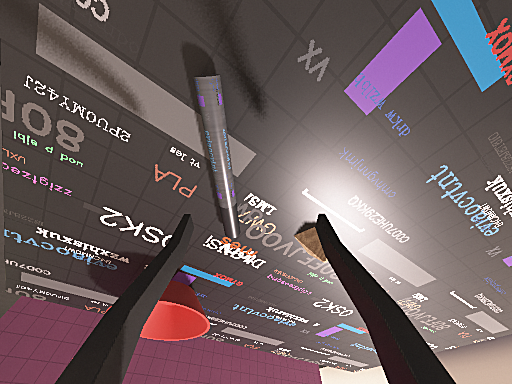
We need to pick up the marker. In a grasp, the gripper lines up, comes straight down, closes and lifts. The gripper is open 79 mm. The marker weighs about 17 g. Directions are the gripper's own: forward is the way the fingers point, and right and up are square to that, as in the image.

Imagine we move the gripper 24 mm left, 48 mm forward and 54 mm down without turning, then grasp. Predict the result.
It's held firmly, and lifts cleanly.
